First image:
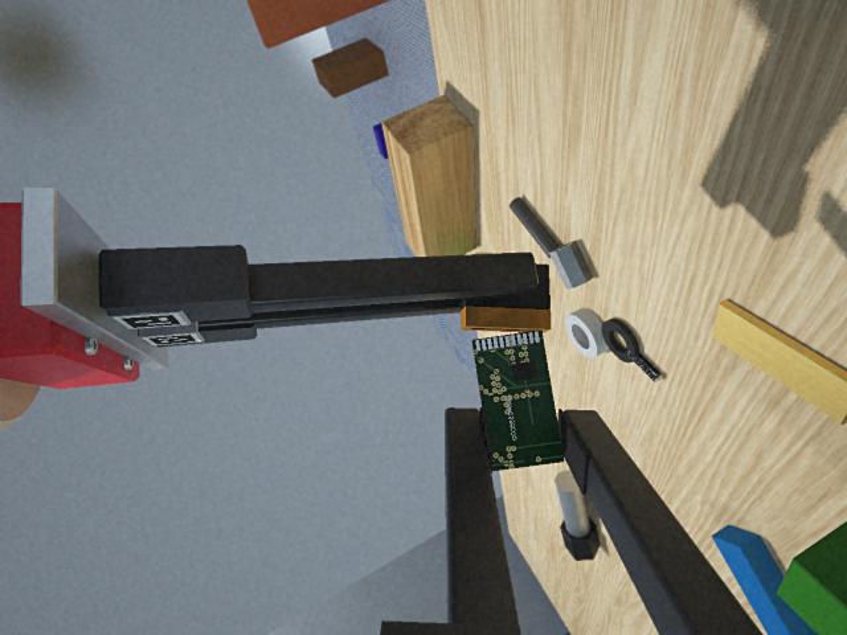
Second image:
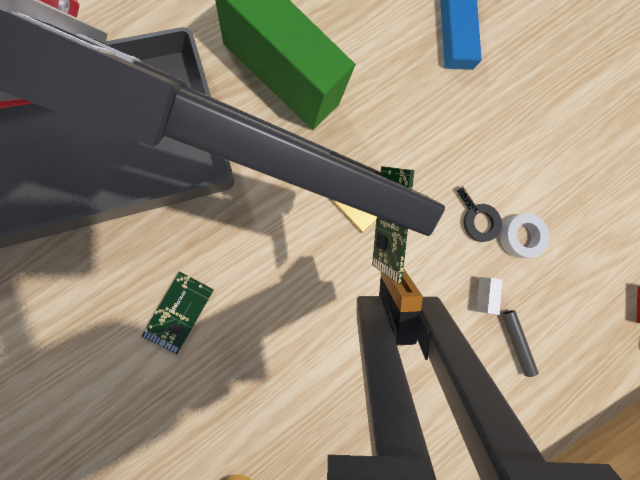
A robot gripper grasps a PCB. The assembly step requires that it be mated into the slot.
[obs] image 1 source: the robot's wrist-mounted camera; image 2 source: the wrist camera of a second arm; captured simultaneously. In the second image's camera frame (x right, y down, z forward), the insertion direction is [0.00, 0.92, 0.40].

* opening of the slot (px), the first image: (505, 329)
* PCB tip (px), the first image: (506, 334)
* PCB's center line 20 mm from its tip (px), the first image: (515, 393)
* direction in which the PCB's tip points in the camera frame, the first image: [-0.14, -0.98, 0.11]
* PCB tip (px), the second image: (385, 274)
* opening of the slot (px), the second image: (400, 277)
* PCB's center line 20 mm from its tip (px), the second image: (390, 227)
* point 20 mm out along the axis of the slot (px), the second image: (404, 234)
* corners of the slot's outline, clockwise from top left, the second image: (389, 264), (394, 264), (412, 292), (407, 292)
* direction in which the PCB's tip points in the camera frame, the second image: [-0.05, 0.97, 0.23]
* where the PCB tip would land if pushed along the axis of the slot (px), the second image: (385, 280)
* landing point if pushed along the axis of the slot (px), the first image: (506, 325)

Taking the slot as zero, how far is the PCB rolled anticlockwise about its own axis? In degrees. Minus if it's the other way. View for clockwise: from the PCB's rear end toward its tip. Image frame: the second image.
11

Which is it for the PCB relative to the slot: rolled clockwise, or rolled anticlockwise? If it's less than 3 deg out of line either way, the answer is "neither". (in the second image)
anticlockwise

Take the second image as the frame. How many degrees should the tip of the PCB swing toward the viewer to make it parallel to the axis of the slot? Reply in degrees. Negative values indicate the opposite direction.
-10

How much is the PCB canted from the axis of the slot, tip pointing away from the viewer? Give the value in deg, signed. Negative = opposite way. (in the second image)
-10

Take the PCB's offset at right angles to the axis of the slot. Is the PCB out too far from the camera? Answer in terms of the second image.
No
